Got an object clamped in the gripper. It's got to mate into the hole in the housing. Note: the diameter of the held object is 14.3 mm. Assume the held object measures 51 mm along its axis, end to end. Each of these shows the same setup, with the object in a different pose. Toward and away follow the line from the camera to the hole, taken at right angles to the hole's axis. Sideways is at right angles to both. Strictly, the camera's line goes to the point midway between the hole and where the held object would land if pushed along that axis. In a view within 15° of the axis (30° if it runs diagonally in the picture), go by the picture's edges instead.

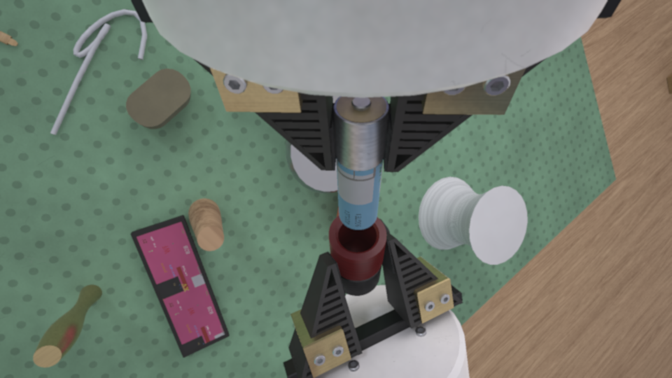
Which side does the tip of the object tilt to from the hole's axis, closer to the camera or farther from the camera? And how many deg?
0°
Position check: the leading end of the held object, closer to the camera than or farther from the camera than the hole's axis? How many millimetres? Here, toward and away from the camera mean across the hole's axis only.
farther, 3 mm

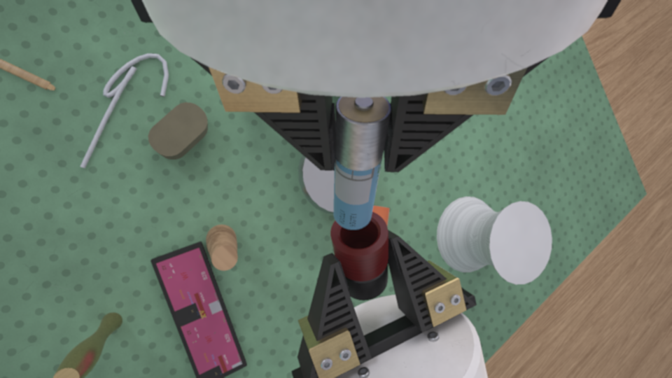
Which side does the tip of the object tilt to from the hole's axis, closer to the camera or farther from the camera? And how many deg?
farther, 6°
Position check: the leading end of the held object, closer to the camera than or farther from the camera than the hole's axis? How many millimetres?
farther, 1 mm

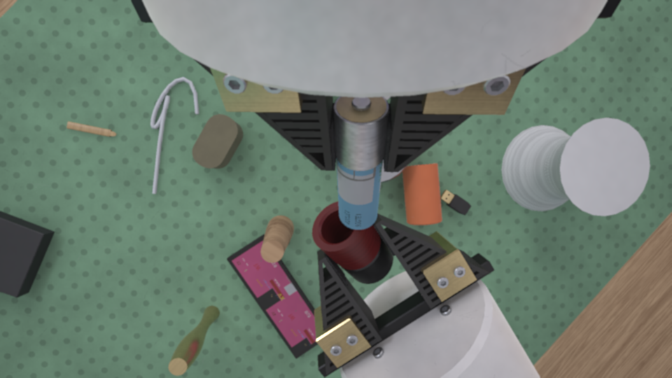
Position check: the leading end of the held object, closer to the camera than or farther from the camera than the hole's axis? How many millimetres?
closer, 6 mm

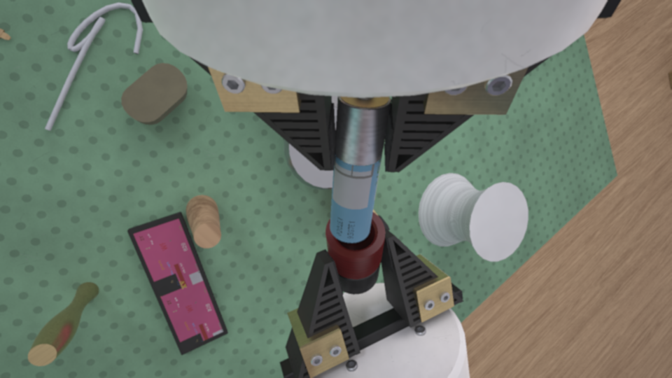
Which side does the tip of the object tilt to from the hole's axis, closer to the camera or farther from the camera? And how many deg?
closer, 14°
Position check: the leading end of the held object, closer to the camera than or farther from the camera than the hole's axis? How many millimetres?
closer, 3 mm

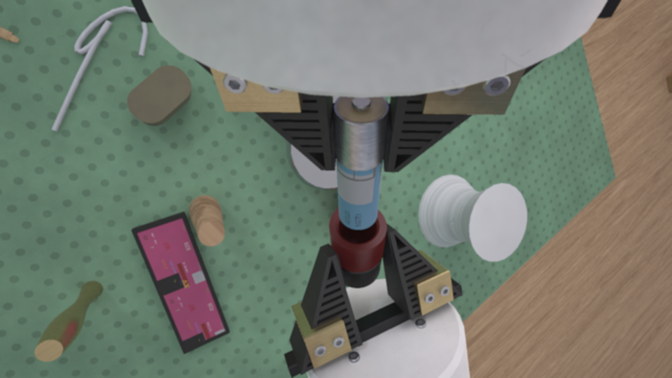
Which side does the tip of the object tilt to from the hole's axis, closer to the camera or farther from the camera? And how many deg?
0°
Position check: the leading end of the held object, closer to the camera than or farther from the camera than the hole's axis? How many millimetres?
0 mm

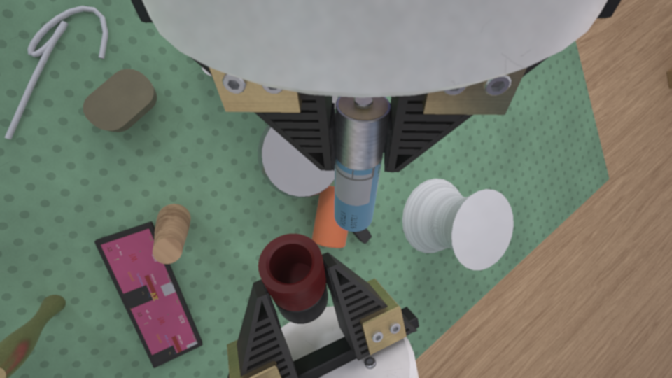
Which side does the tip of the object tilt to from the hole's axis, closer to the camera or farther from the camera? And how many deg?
closer, 2°
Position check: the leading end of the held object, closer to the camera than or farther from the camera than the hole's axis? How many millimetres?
farther, 13 mm

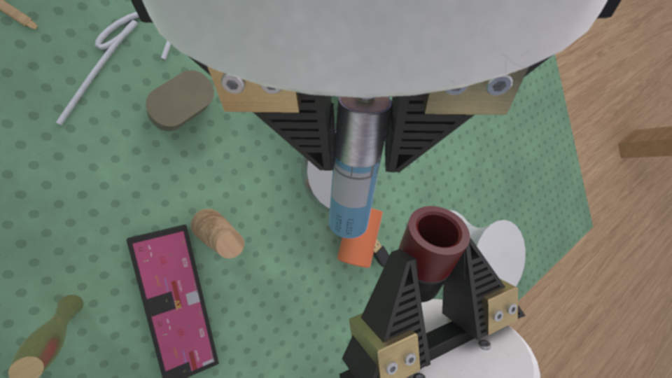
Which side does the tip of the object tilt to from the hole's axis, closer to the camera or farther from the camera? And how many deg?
closer, 2°

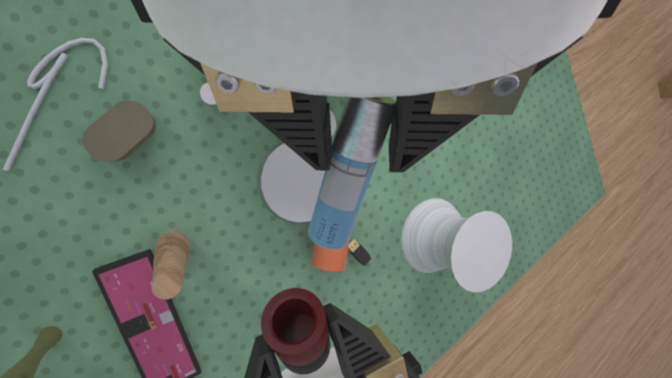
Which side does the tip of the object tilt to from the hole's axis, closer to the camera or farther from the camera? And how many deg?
closer, 18°
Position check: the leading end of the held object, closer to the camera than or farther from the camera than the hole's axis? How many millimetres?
farther, 18 mm
